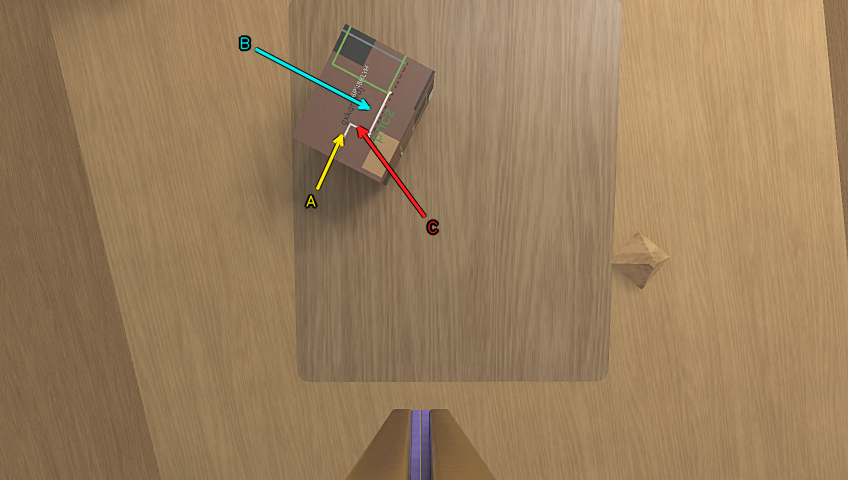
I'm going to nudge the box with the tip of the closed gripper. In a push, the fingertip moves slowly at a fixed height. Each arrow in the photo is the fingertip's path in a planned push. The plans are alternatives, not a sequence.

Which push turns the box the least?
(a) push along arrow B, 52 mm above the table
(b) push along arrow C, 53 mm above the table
(a)
